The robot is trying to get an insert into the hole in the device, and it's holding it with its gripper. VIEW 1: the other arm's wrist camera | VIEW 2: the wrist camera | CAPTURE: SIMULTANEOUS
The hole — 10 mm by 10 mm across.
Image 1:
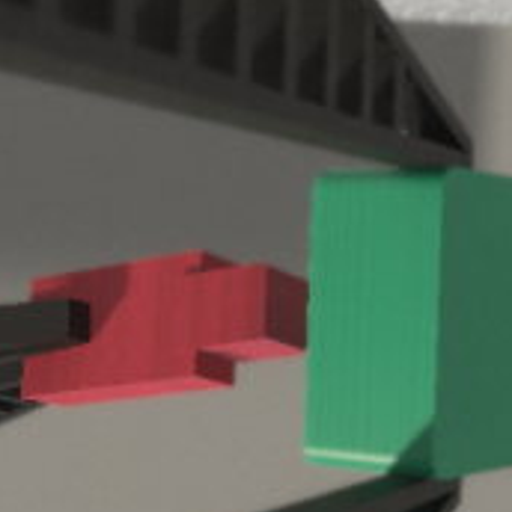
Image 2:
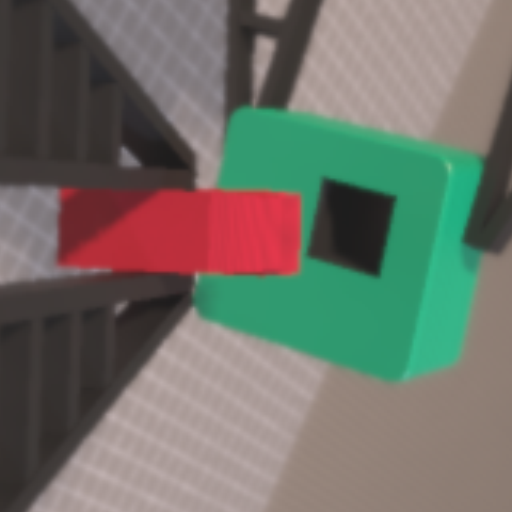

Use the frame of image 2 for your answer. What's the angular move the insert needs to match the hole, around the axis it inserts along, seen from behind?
12 degrees clockwise
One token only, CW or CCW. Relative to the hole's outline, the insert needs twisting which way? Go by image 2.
CW
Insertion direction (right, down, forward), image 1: [0.86, 0.02, -0.51]
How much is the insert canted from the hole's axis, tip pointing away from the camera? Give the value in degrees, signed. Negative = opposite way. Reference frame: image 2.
+10
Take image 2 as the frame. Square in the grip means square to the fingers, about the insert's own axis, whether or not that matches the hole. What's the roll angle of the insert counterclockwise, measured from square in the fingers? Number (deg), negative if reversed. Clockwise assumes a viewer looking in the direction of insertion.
0
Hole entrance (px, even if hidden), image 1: (369, 354)
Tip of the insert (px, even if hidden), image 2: (263, 232)
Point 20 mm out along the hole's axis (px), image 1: (230, 345)
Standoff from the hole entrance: 12.8 mm
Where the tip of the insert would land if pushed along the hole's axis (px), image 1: (378, 313)
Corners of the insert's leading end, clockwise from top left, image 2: (230, 194), (300, 196), (298, 271), (227, 268)
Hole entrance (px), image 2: (350, 227)
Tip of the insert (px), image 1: (287, 308)
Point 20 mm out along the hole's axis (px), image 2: (270, 233)
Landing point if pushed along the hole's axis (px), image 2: (315, 228)
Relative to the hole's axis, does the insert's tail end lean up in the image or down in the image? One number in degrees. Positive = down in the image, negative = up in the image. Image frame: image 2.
-2
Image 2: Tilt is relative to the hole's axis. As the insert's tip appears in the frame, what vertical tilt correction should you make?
Tip tilted up
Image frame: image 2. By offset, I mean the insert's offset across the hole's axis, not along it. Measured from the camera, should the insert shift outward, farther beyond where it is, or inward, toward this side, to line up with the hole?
Inward
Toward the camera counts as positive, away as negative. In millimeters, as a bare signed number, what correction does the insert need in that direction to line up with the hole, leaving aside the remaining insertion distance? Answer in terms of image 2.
4.8
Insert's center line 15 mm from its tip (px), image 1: (183, 323)
